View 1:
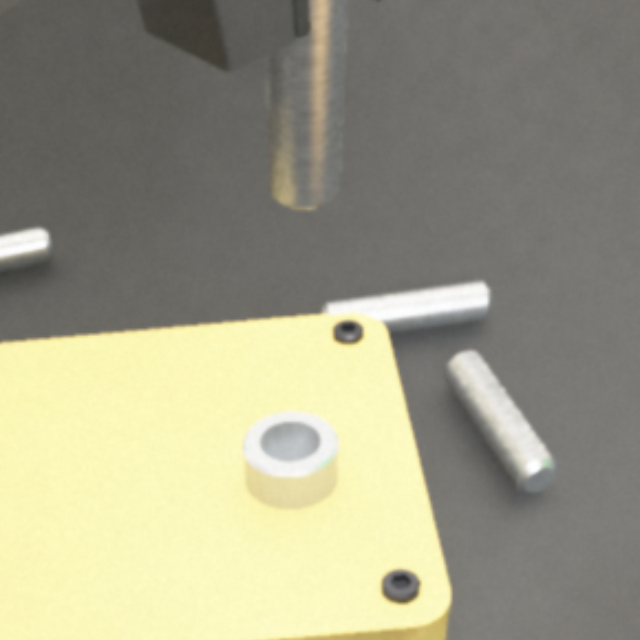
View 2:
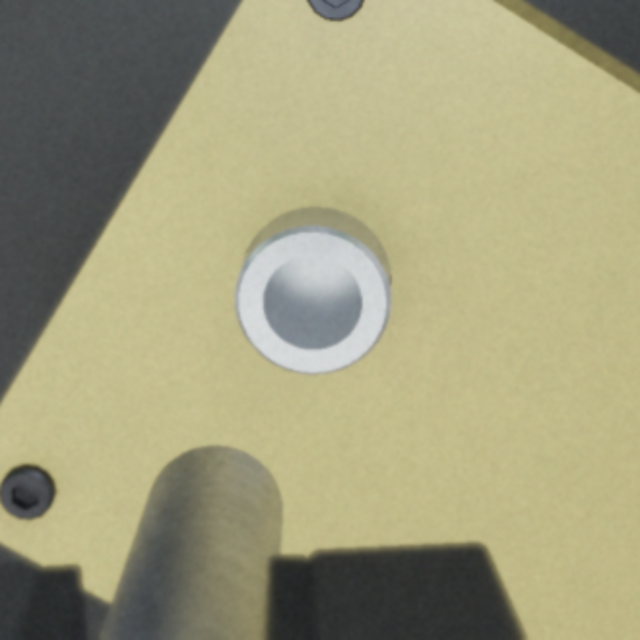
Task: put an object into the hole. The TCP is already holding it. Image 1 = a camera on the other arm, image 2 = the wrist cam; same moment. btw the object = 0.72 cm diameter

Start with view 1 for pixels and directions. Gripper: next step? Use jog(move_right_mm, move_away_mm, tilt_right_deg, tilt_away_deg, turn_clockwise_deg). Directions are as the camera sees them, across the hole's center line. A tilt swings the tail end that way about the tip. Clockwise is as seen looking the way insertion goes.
jog(-2.2, -3.1, -2, 7, 0)
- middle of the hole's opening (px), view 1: (290, 441)
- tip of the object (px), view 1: (303, 193)
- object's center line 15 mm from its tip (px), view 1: (305, 46)
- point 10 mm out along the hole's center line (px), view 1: (287, 373)
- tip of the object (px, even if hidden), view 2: (216, 504)
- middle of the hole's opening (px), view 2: (312, 303)
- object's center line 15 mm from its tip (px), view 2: (191, 629)
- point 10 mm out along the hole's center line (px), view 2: (304, 351)
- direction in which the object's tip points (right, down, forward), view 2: [-0.04, -0.11, 0.99]
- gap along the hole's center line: 29.7 mm
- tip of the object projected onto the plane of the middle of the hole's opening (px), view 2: (264, 318)
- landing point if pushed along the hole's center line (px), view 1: (307, 423)
